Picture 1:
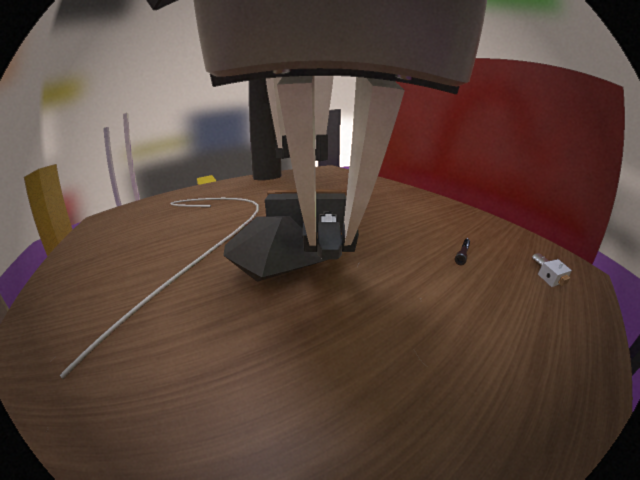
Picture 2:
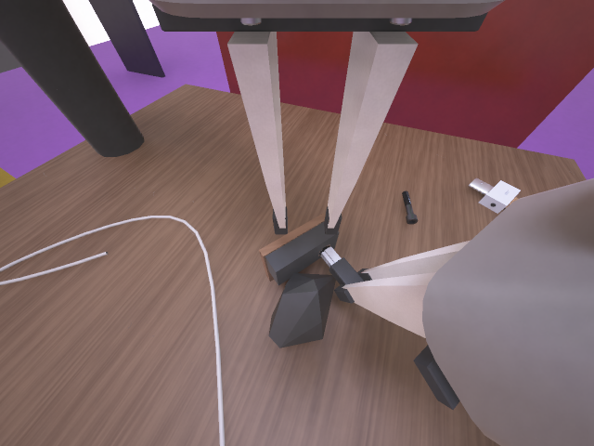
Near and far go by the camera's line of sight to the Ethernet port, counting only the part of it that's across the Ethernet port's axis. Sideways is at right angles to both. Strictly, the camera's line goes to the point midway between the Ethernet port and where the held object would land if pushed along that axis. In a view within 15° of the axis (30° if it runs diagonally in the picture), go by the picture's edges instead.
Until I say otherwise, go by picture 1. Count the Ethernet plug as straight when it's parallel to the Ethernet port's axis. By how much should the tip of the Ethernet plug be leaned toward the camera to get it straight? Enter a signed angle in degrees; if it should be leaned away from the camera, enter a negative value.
-3°

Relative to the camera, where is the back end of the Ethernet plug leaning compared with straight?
Away from the camera

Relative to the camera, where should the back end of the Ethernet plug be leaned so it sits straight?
Toward the camera
